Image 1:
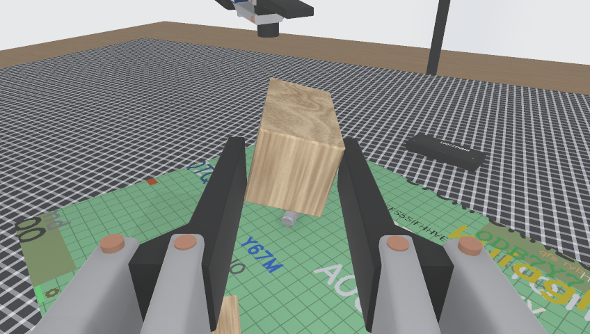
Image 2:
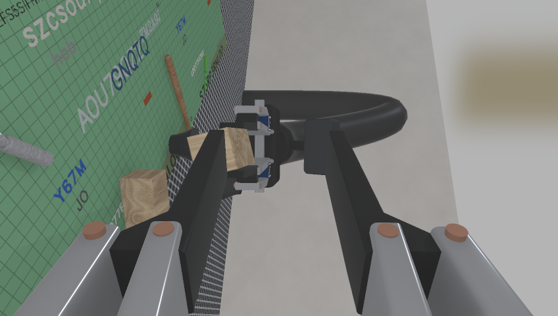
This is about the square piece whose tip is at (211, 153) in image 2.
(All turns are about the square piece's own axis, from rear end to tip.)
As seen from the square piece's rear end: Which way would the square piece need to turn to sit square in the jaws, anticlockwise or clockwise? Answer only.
Anticlockwise
